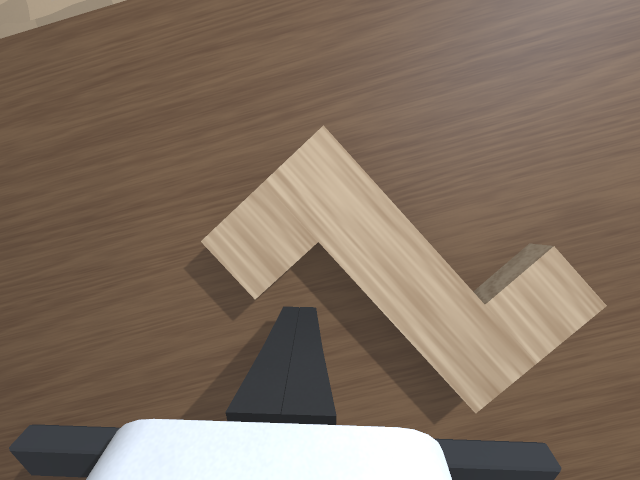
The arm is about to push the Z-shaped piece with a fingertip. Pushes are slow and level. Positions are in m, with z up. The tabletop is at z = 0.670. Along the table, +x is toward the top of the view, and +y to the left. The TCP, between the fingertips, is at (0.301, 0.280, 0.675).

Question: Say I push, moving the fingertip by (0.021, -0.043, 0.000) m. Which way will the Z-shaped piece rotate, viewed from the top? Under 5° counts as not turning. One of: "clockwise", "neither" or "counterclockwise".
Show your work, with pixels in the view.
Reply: The push goes from (300, 319) to (407, 267).
In the view, it goes mostly right.
The center of mass is at (397, 270).
The push's line passes through the center of mass.
Pushing right, through the center of mass, slides it with almost no turn.
Answer: neither

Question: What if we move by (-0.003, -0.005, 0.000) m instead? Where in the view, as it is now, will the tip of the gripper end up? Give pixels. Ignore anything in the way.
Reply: (313, 327)

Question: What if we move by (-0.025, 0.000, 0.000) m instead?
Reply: (300, 378)
